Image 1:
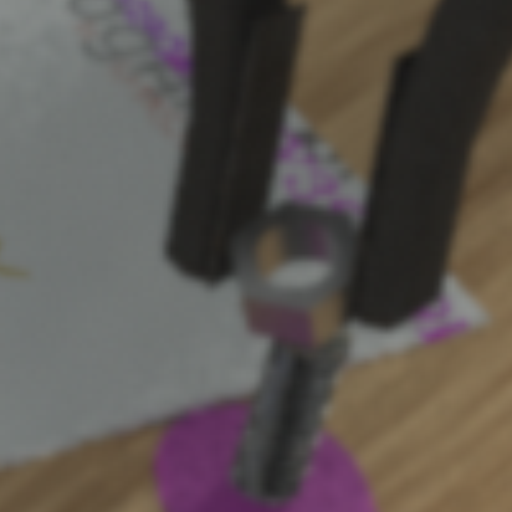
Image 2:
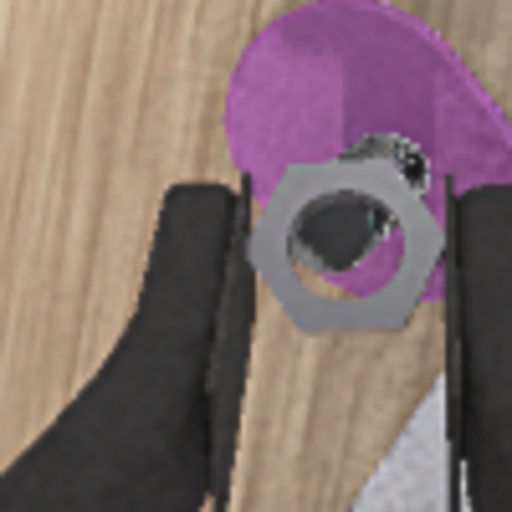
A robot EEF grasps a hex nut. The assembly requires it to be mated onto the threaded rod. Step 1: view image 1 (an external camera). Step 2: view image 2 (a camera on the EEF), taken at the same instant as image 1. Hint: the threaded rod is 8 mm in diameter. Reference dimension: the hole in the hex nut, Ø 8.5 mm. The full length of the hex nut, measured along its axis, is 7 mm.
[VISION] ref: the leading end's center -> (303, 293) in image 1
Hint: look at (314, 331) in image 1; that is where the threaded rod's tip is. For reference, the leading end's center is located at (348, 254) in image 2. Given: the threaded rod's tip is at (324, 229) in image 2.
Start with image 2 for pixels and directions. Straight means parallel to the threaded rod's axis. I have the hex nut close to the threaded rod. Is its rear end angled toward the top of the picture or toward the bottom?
Top

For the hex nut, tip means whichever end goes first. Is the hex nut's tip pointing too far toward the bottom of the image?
Yes

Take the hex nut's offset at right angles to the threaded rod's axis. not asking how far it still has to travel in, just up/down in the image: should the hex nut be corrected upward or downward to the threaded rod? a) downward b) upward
b

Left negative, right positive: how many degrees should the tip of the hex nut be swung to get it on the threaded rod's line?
11.2°

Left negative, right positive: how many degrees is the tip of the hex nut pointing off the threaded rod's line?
-11.2°
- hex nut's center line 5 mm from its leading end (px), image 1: (298, 264)
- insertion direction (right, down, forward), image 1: [-0.09, 0.67, 0.74]
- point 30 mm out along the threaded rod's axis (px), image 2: (200, 335)
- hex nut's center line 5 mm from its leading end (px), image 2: (346, 247)
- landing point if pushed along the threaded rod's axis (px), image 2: (358, 245)
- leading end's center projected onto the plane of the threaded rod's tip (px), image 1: (296, 314)
